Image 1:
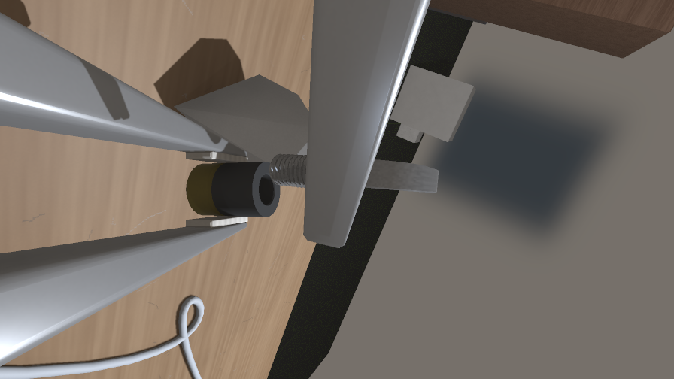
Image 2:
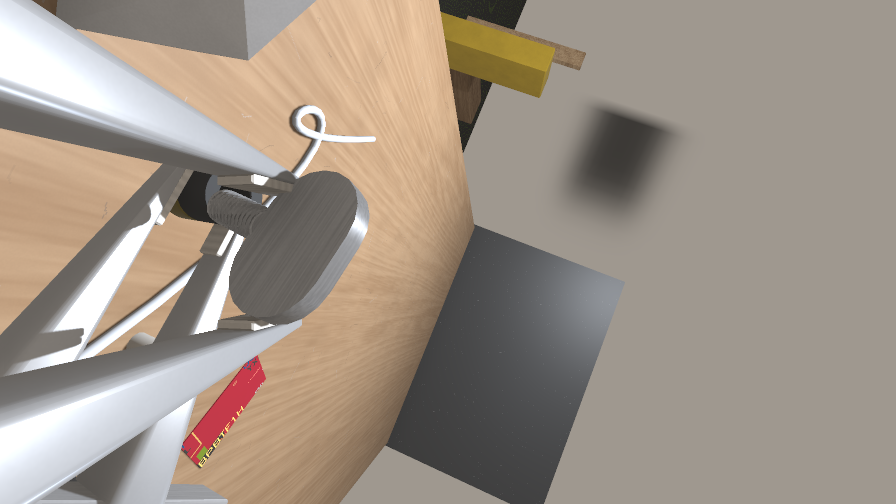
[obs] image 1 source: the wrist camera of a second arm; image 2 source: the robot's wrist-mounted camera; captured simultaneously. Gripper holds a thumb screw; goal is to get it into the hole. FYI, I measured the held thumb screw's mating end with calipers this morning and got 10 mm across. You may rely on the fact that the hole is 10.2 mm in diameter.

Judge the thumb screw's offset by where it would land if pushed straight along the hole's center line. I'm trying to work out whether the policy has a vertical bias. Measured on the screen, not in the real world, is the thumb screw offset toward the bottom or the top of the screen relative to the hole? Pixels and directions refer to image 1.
Top
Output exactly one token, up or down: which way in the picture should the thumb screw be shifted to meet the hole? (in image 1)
down
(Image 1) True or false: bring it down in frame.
True
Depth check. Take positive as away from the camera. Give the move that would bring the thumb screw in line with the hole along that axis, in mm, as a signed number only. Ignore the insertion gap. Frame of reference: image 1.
+6.4
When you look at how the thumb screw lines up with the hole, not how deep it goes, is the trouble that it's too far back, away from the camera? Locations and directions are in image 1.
No
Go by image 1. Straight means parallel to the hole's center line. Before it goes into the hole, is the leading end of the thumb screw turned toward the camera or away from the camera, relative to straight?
away
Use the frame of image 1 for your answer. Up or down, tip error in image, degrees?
Up 4°
